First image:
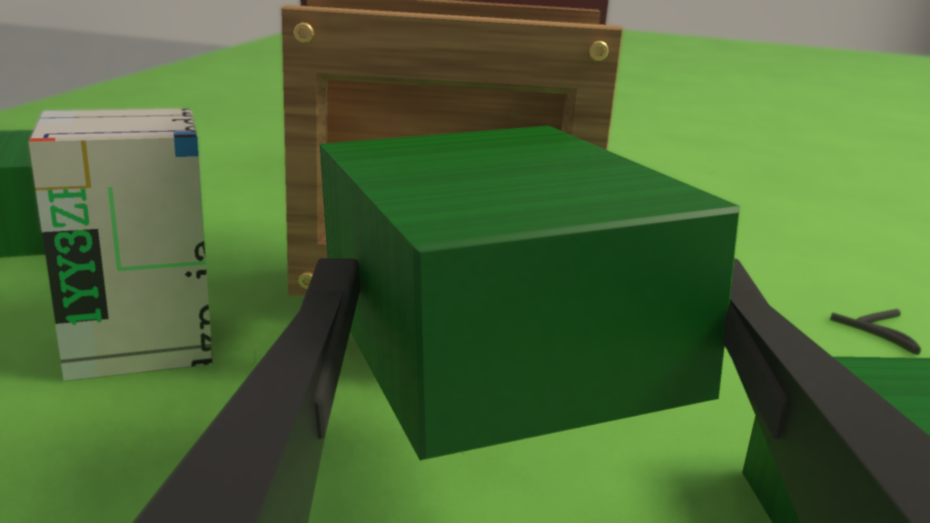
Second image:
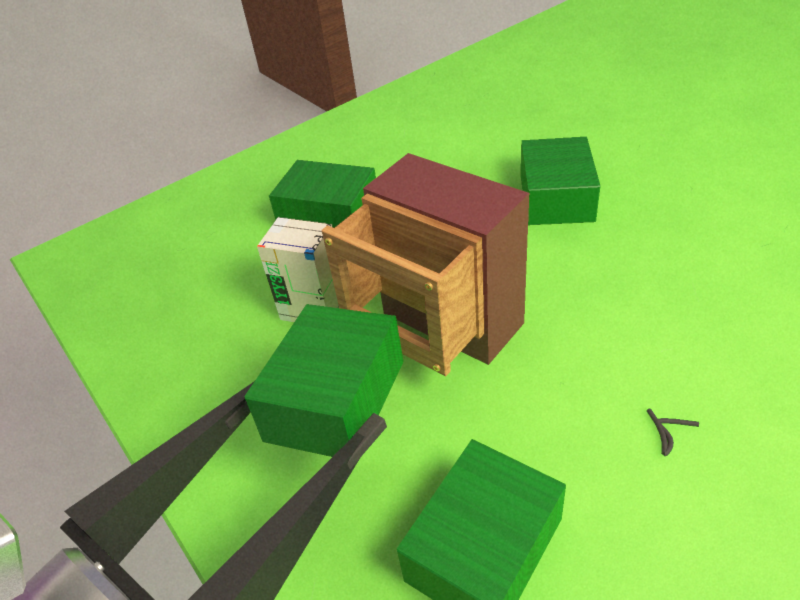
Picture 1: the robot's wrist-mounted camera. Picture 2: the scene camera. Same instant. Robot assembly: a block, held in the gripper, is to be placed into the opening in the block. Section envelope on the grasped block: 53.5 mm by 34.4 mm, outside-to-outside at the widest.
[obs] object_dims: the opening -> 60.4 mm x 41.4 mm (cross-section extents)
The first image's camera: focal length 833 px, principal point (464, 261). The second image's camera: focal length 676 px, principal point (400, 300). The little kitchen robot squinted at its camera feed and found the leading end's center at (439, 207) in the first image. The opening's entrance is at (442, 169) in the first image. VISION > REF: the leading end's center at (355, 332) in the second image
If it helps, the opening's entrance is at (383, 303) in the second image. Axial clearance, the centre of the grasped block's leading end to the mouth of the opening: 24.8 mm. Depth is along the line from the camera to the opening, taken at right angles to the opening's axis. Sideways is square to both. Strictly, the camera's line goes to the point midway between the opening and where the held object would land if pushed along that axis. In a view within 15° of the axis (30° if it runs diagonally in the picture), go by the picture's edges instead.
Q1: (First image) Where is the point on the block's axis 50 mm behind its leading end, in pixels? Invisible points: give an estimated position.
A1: (526, 282)
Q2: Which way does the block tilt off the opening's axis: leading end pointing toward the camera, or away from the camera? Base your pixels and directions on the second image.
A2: Away
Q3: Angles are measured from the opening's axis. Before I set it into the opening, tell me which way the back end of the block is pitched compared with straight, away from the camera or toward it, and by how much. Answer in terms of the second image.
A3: Toward the camera by 15°
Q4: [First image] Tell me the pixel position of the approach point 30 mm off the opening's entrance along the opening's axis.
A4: (439, 207)
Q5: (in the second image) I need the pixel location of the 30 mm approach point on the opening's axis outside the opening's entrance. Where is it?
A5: (349, 335)
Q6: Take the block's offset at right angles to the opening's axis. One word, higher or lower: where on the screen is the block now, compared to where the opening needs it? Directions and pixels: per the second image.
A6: lower
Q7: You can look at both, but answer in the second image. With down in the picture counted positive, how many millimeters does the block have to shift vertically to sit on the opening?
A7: -1.1 mm
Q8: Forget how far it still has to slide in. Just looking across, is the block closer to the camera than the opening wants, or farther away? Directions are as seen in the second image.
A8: farther away
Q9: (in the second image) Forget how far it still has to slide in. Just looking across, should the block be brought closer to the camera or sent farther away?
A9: closer
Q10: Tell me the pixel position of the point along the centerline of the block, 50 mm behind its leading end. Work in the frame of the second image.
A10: (319, 396)
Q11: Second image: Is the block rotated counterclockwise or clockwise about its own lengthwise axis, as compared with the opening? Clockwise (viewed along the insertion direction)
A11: Counterclockwise
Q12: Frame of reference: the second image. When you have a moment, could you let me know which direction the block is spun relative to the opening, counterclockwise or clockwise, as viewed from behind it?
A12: Counterclockwise
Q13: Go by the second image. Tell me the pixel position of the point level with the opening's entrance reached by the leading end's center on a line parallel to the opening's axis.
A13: (383, 305)
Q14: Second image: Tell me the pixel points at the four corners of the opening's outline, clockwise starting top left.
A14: (338, 258), (421, 297), (427, 348), (349, 309)
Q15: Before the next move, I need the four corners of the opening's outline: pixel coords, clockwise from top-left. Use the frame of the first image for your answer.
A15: (324, 81), (568, 95), (551, 249), (324, 237)
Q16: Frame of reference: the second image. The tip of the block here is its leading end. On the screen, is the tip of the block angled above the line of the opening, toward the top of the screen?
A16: Yes
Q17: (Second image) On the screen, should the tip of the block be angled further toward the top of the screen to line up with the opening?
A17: No
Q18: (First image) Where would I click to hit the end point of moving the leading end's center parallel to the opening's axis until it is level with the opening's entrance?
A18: (441, 176)
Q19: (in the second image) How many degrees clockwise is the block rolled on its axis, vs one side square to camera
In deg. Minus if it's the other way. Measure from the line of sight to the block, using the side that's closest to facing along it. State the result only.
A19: -30
